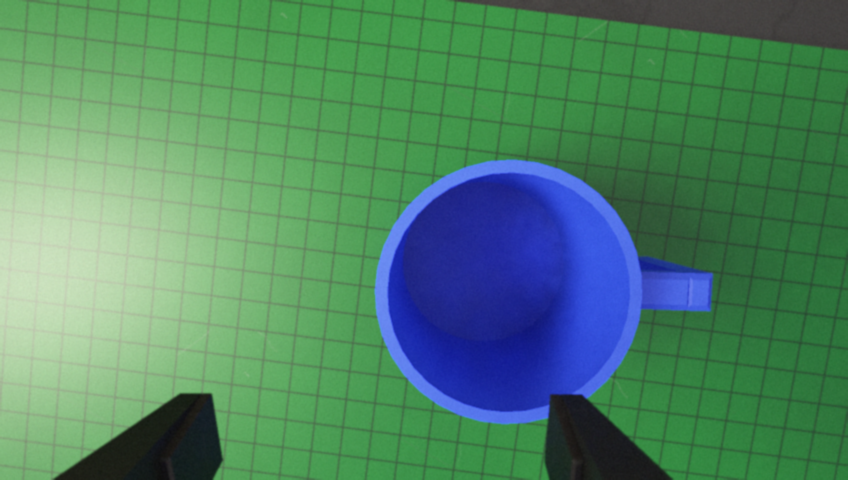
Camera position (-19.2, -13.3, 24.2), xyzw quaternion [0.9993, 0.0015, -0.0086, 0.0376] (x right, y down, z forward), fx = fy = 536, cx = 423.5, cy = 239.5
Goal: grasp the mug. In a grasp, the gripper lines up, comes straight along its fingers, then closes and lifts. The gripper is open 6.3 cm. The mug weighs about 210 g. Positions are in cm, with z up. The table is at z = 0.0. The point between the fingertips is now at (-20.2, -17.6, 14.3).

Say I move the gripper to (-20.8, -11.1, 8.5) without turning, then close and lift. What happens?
The fingers miss it, and close on air.

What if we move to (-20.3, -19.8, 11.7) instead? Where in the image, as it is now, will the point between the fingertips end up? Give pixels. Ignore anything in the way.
(389, 467)

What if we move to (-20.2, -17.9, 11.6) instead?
(391, 390)

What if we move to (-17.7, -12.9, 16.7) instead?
(544, 169)

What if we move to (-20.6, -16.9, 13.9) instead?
(363, 383)
